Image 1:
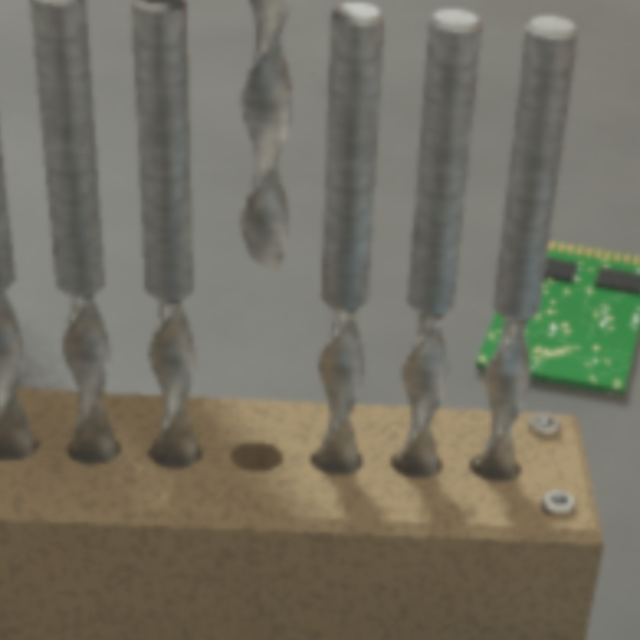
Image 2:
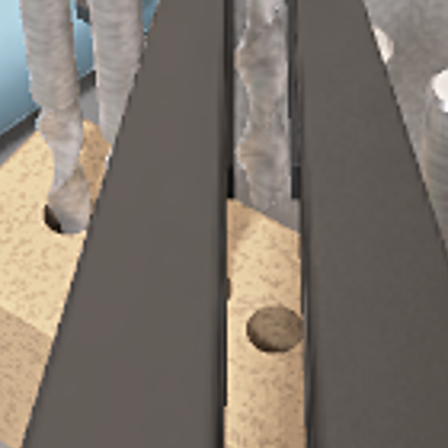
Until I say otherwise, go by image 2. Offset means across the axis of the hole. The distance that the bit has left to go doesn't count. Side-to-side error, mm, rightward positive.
-1 mm

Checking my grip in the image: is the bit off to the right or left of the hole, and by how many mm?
Left, 1 mm

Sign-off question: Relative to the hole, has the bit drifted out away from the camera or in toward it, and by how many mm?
In toward the camera, 1 mm
